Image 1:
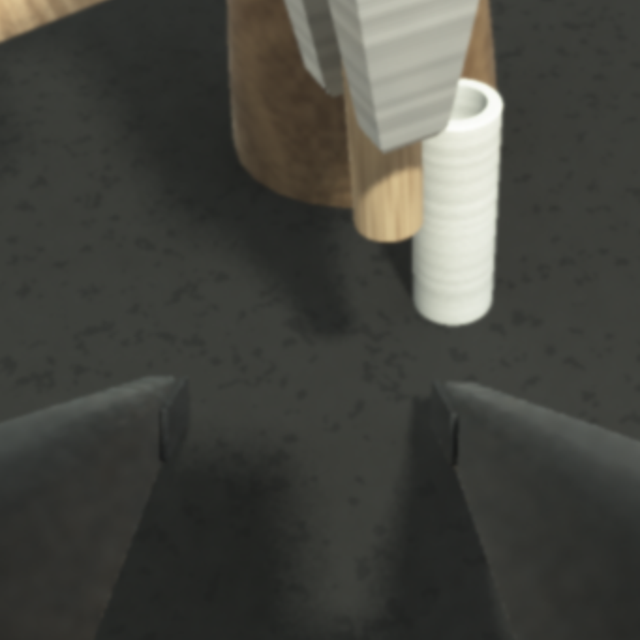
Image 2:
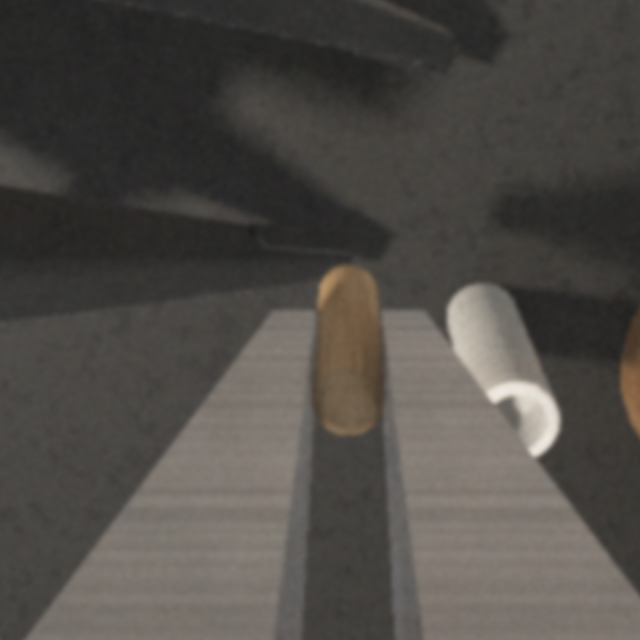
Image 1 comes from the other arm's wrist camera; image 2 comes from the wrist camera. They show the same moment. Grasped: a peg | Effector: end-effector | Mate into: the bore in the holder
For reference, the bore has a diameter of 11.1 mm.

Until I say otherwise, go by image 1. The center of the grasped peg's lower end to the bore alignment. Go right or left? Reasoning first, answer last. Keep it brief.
Tip at (389, 227), bore at (455, 102)
Gap along the axis ≈ 5.6 mm
Pushed straight in, it lands at (390, 257)
Its miss has a component of 65.9 px left
Scale that way ≈ 6.52 px/mm
Offset = 65.9 / 6.52 = 10.1 mm
So: right
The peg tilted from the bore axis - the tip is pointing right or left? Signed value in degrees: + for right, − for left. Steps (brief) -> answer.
Tip at (389, 227)
10 mm back along its center line: (386, 167)
If it were straight, that would be at (386, 167)
The difference has a component of 0.0 px left
At about 7.72 px/mm, that's 0.0 / 7.72 = 0.0 mm
Its back end leans asin(0.0 / 10) = 0° that way
So: 0
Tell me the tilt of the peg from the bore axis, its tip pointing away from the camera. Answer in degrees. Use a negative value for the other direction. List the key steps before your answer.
Tip at (389, 227)
10 mm back along its center line: (386, 167)
If it were straight, that would be at (386, 167)
The difference has a component of 0.0 px farther from the camera
At about 4.59 px/mm, that's 0.0 / 4.59 = 0.0 mm
Its back end leans asin(0.0 / 10) = 0° that way
So: 0
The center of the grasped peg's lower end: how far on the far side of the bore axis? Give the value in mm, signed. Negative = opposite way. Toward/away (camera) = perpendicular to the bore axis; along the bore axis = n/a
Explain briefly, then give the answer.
Image 1: tip at (389, 227), bore at (455, 102)
Image 2: tip at (348, 289), bore at (516, 423)
Let g be the gap along the axis, d the offset away from image 1's camera, and s the offset to the right in image 1
s ≈ -10.1 mm
In image 1 it looks -16.6 mm out along the axis: 0.84 g + 0.54 d + 0.02 s = -16.6
In image 2 it looks -19.5 mm across the axis (right is positive): 0.68 d - 0.73 s = -19.5
Solving: g = 5.9 mm, d = -39.5 mm
So: -39.5
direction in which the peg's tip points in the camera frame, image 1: [0.09, 0.71, 0.69]
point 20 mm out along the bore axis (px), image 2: (538, 490)
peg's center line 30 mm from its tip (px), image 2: (348, 375)
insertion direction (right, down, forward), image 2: [0.00, -0.22, 0.98]
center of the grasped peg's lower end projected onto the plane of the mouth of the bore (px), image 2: (348, 276)
